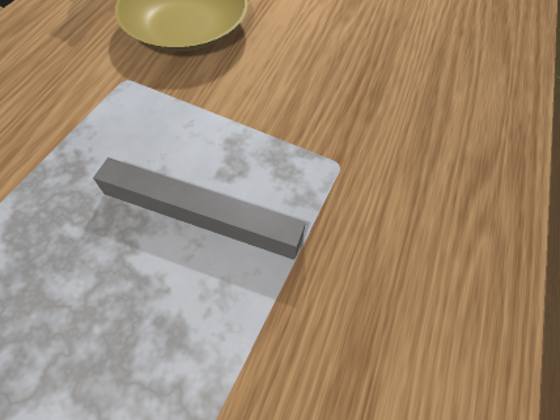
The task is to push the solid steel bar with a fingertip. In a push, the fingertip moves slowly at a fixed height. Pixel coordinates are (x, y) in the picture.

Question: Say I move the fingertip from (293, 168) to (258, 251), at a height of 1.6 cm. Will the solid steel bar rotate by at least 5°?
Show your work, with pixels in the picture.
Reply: In the picture, it goes mostly down.
The center of mass is at (198, 207).
The push's line passes right of the center of mass.
Pushing down, right of the center of mass, turns it clockwise.
Answer: Yes
